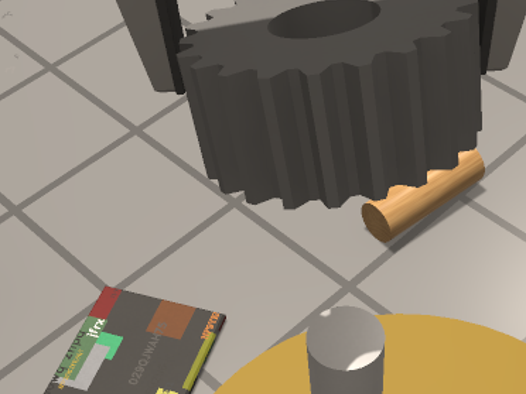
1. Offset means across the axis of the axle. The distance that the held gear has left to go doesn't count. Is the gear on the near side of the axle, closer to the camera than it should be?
No
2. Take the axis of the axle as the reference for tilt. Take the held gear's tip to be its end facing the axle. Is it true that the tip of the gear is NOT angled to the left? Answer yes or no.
yes
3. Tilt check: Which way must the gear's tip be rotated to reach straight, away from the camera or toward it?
The tip must be rotated 18° away from the camera.
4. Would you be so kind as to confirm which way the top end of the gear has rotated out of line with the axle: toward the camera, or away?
Away
